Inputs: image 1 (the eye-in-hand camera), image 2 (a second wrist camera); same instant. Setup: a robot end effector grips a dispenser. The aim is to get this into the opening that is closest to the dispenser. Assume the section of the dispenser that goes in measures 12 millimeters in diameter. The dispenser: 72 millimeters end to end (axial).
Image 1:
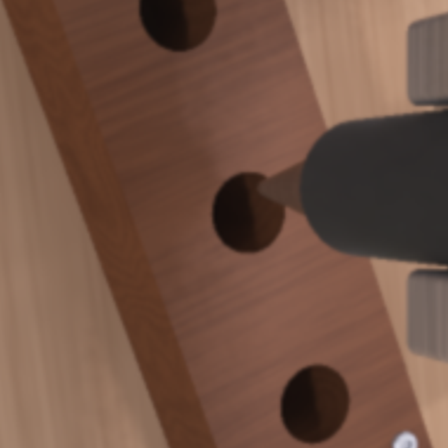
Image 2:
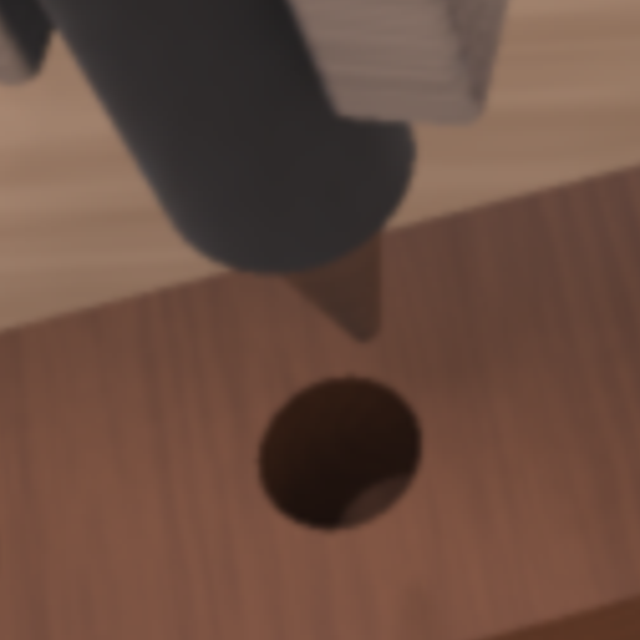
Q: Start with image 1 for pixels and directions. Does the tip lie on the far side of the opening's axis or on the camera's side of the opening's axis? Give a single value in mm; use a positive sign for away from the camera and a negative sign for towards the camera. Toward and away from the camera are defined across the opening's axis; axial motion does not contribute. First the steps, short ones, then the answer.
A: Image 1: tip at (265, 187), opening at (248, 212)
Image 2: tip at (364, 327), opening at (340, 452)
Let g be the gap along the axis, d the offset away from image 1's camera, and s the offset downward in image 1
s ≈ -4.0 mm
In image 1 it looks 2.0 mm out along the axis: 0.48 g + 0.88 d + 0.02 s = 2.0
In image 2 it looks 6.7 mm out along the axis: 0.43 g - 0.6 d + 0.67 s = 6.7
Solving: g = 14.3 mm, d = -5.4 mm
Answer: -5.4
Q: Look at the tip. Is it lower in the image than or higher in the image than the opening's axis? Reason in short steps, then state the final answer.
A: Tip at (265, 187), opening at (248, 212)
Gap along the axis ≈ 14.3 mm
Pushed straight in, it lands at (220, 185)
Its miss has a component of 25.0 px up in the image
Scale that way ≈ 6.25 px/mm
Offset = 25.0 / 6.25 = 4.0 mm
Answer: Higher
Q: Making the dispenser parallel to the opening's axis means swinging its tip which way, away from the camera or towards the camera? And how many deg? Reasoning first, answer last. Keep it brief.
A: Tip at (265, 187)
30 mm back along its center line: (385, 187)
If it were straight, that would be at (394, 195)
The difference has a component of 9.1 px towards the camera
At about 7.26 px/mm, that's 9.1 / 7.26 = 1.3 mm
Its tail end leans asin(1.3 / 30) = 2° that way, so its tip points away from the camera
Answer: Towards, 2°
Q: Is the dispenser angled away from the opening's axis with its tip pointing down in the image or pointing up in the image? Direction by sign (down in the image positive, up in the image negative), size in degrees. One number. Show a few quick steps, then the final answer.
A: Tip at (265, 187)
30 mm back along its center line: (385, 187)
If it were straight, that would be at (394, 195)
The difference has a component of 6.6 px up in the image
At about 8.58 px/mm, that's 6.6 / 8.58 = 0.8 mm
Its tail end leans asin(0.8 / 30) = 2° that way, so its tip points down in the image
Answer: +2
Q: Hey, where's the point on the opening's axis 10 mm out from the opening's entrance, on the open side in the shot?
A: (281, 216)
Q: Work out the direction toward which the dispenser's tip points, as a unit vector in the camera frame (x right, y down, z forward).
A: [-0.28, 0.00, 0.96]
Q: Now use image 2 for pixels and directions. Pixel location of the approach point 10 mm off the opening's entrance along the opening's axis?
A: (307, 406)
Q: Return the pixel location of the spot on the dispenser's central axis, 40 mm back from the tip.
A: (228, 33)
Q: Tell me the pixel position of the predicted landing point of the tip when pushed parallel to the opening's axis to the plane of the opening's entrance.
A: (406, 398)
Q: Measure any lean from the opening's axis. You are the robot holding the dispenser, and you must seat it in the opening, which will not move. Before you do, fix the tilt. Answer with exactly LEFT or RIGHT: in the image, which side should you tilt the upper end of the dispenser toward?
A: LEFT
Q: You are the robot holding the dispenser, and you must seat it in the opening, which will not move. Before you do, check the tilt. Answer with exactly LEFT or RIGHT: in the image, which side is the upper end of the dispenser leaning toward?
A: RIGHT
